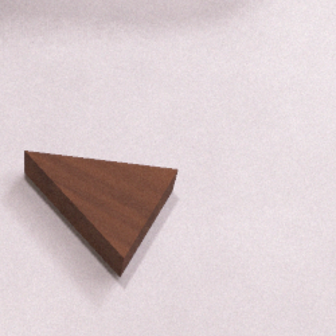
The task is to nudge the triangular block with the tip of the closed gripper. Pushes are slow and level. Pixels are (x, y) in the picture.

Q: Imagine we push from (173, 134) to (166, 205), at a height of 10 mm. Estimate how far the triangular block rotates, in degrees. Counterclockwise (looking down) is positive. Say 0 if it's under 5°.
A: -26
